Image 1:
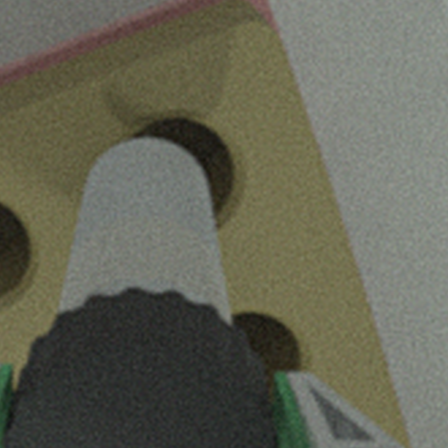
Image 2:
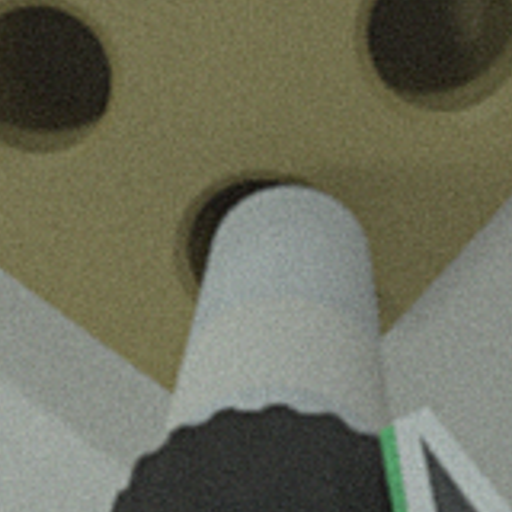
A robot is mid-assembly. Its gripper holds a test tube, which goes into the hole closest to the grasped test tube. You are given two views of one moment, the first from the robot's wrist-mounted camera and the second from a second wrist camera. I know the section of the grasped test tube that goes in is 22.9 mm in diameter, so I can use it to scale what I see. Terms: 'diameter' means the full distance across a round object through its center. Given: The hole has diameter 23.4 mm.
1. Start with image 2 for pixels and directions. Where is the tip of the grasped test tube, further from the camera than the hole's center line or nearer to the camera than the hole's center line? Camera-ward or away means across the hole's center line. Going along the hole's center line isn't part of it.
nearer

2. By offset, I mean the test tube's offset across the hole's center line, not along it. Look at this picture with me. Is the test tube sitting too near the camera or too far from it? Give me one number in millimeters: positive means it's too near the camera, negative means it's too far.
+3 mm

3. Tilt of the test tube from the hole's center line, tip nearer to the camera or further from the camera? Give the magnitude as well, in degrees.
0°

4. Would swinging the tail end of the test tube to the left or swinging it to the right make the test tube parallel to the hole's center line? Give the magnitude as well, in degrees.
0°
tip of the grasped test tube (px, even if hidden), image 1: (146, 197)
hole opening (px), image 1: (175, 178)
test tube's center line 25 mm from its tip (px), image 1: (145, 246)
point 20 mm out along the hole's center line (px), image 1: (177, 211)
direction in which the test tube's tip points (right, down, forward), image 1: [0.05, -0.34, 0.94]
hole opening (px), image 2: (261, 254)
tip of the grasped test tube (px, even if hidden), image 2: (290, 261)
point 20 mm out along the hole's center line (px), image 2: (255, 301)
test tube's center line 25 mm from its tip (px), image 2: (286, 327)
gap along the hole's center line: 12 mm
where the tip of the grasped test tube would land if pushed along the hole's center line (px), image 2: (291, 236)
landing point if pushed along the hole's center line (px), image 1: (147, 179)
